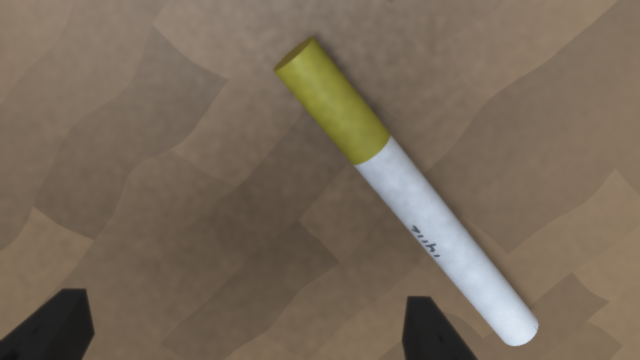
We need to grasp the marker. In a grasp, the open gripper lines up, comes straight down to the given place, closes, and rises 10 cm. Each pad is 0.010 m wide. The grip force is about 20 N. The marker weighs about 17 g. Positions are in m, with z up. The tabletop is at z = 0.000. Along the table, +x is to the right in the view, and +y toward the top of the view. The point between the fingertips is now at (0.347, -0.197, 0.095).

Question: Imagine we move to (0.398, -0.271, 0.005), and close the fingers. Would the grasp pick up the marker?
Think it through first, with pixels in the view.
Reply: Open fingertips: (340, 308) and (483, 311)
Their height above the table: 0.005 m
Way in: a finger hits the marker at (504, 319).
Answer: No

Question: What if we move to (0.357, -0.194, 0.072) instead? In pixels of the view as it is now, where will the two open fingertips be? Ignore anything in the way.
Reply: (172, 231) and (432, 237)

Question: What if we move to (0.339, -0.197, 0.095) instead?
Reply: (43, 312) and (358, 318)

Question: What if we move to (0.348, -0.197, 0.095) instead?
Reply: (92, 311) and (406, 318)

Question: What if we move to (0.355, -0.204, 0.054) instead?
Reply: (187, 227) and (408, 233)
